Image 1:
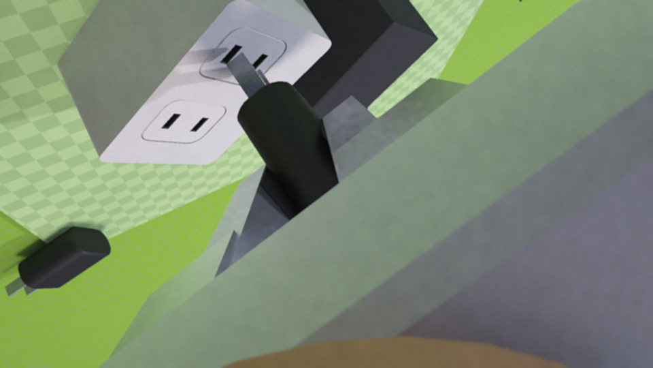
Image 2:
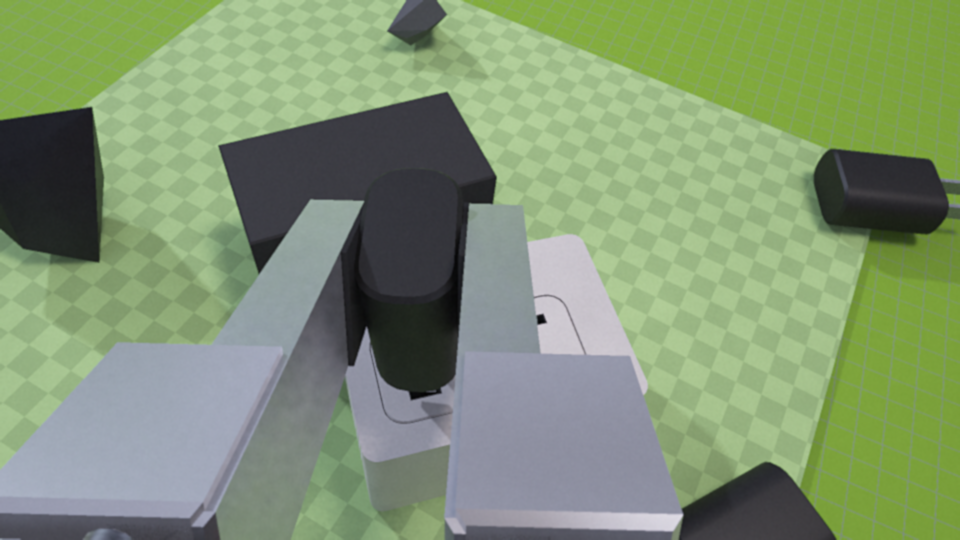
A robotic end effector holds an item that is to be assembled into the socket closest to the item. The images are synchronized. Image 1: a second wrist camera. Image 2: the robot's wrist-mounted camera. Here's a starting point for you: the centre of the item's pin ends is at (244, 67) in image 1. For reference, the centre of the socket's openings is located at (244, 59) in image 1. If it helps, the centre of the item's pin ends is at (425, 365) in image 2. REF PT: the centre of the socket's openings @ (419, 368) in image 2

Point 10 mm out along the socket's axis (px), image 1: (259, 83)
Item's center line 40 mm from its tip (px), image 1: (312, 166)
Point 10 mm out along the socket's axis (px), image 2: (419, 349)
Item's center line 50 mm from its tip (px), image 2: (412, 250)
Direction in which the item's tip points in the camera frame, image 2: [-0.02, 0.55, 0.84]
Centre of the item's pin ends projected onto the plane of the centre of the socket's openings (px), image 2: (424, 370)
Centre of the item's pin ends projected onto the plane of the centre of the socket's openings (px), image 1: (240, 61)
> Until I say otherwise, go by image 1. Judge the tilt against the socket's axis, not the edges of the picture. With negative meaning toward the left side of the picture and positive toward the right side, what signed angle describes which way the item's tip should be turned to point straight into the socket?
+3°
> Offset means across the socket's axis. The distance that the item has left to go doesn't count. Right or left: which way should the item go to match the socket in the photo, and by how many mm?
Right, 1.5 mm
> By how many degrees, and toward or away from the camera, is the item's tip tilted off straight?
2 degrees, away from the camera.
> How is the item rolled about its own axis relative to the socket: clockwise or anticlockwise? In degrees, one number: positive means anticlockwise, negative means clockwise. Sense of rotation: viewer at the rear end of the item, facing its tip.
-18
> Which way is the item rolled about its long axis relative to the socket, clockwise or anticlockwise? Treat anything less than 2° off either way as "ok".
Clockwise
